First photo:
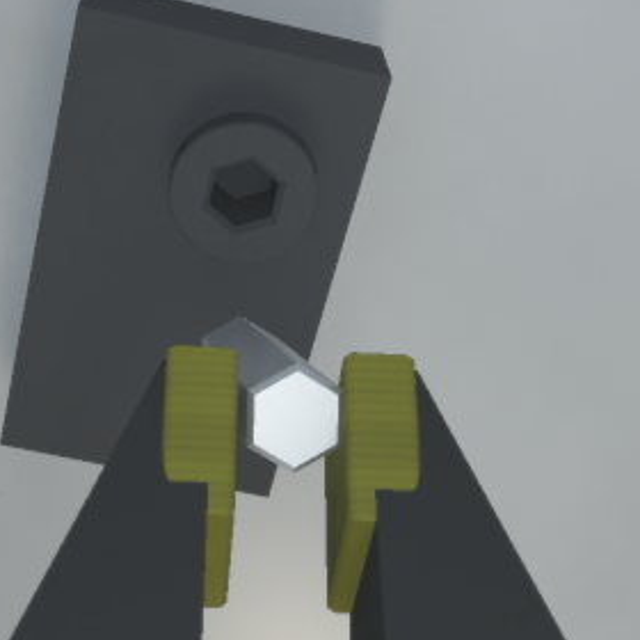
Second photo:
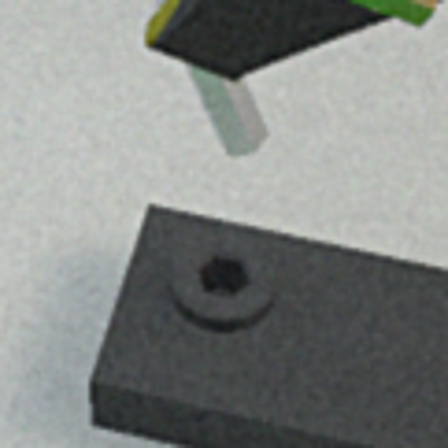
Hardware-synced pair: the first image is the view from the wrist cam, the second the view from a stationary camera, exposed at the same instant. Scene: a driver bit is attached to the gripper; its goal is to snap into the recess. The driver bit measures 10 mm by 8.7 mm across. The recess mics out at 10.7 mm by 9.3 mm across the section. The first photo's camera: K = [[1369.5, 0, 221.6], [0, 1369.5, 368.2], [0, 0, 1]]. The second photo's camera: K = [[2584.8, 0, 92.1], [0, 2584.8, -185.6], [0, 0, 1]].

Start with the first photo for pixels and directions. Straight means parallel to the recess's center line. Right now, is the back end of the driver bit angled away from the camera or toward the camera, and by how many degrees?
Toward the camera, 20 degrees
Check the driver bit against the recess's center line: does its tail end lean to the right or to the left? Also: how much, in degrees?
right, 7 degrees
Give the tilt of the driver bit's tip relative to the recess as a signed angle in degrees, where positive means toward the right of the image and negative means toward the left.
-7°
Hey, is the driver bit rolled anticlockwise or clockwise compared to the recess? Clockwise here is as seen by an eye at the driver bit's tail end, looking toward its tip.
anticlockwise
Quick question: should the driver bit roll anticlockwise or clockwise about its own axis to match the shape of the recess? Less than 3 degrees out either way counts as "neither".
clockwise
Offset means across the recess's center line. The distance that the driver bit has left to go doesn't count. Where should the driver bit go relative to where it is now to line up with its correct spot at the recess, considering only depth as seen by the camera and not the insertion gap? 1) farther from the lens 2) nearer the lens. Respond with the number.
2
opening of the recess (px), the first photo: (243, 195)
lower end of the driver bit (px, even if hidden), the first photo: (238, 357)
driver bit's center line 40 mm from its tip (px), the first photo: (295, 419)
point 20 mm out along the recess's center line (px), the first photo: (244, 251)
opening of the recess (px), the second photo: (223, 274)
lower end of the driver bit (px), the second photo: (245, 141)
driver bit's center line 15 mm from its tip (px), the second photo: (220, 85)
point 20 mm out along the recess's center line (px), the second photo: (225, 213)
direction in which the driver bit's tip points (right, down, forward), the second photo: [0.35, 0.76, 0.54]
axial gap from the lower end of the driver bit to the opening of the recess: 43.6 mm
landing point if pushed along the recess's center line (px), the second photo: (239, 277)
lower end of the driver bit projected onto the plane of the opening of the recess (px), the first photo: (238, 216)
